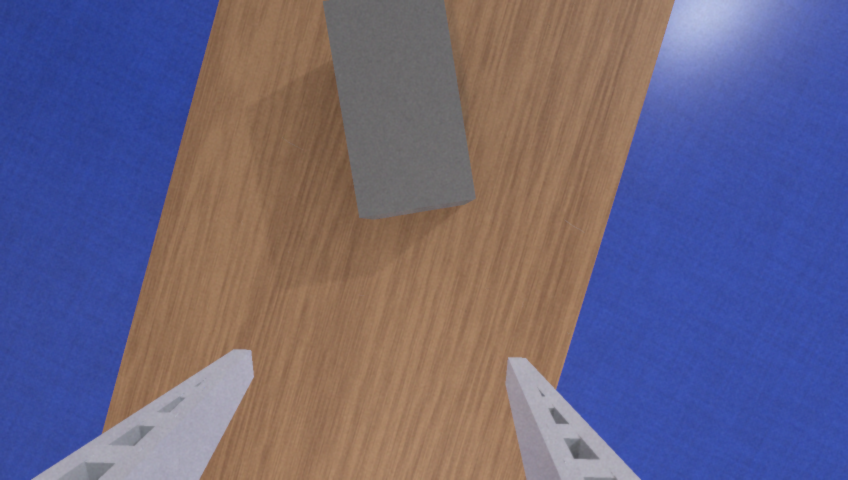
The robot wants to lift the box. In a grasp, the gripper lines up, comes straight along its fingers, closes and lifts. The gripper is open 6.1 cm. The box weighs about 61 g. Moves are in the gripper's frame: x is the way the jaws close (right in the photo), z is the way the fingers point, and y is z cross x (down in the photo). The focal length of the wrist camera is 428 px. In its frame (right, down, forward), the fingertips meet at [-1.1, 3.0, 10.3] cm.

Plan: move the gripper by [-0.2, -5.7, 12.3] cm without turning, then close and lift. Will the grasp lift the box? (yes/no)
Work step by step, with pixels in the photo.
Open fingertips: [338, 113] and [466, 116]
Their height above the table: 3.1 cm
Way in: clear.
The fingers overlap it by 2.3 cm from their tips.
Width at the pads: 5.4 cm
Once gripped, the pads press on it about 10° from head-on.
Weight: about 61 g
Center of mass: [402, 116]
The pads can hold that.
Answer: yes

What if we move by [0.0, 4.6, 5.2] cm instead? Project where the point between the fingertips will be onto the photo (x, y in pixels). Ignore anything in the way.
[394, 393]

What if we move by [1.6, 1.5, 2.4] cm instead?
[440, 367]

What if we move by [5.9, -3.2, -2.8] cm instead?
[741, 304]

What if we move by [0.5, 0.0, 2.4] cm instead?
[406, 320]

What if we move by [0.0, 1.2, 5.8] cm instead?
[396, 308]

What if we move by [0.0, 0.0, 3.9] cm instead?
[392, 299]

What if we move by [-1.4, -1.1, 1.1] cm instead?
[329, 302]
